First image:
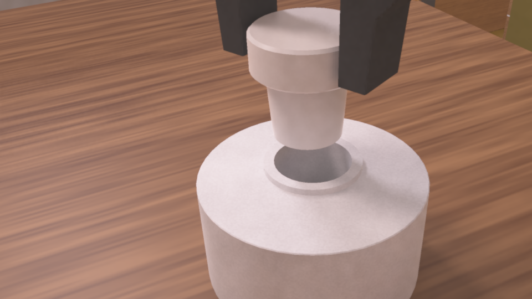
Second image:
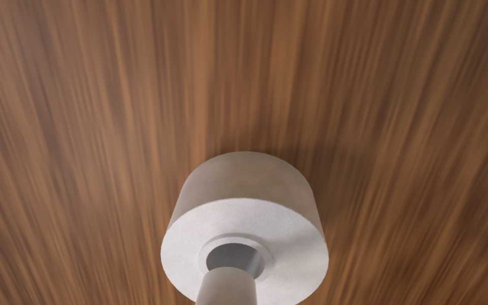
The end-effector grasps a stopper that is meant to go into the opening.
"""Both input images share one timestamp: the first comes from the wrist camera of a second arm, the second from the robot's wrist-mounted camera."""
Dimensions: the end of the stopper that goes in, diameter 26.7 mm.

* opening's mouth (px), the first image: [312, 159]
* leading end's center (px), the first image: [307, 130]
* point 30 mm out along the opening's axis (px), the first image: [312, 83]
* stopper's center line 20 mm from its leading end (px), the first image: [307, 78]
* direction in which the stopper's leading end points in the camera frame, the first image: [0.05, 0.83, 0.55]
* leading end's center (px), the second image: [228, 285]
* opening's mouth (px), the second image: [235, 264]
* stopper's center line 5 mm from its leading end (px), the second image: [227, 295]
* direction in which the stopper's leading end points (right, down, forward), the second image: [0.04, -0.49, 0.87]
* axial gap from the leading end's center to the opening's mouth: 11.0 mm
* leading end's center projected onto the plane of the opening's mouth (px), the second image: [230, 264]
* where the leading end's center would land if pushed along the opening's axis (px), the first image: [307, 156]
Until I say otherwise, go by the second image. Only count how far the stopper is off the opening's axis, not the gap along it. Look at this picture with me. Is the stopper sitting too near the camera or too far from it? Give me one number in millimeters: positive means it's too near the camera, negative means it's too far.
-0.8 mm
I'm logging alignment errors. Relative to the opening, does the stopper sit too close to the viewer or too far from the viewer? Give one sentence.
It sits too far from the viewer.
